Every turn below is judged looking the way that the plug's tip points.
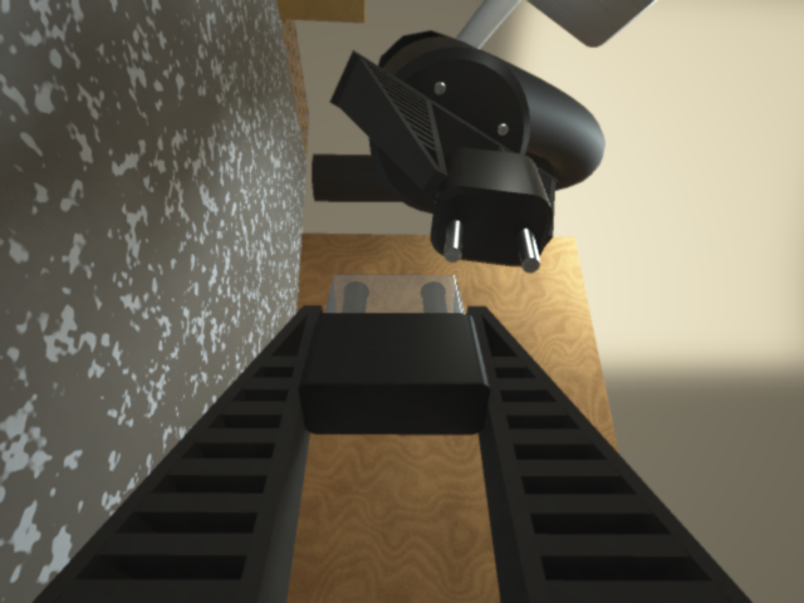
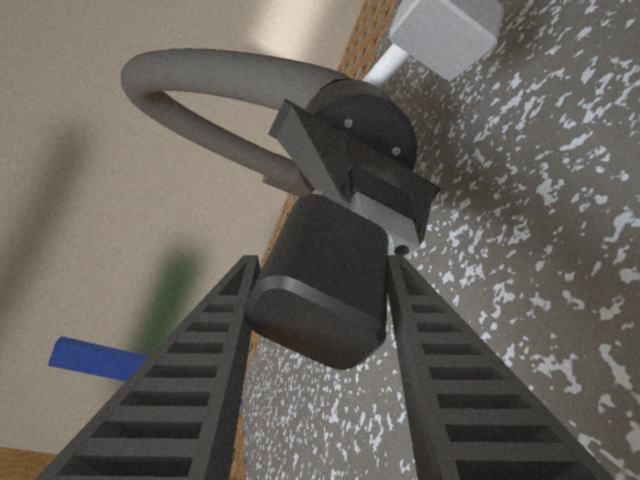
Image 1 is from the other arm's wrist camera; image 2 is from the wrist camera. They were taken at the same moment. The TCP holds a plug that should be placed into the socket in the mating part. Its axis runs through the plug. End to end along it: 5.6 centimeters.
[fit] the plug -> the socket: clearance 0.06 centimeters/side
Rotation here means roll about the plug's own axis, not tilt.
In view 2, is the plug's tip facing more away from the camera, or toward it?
Away
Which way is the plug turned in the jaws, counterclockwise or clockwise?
Clockwise
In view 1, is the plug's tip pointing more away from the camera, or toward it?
Toward
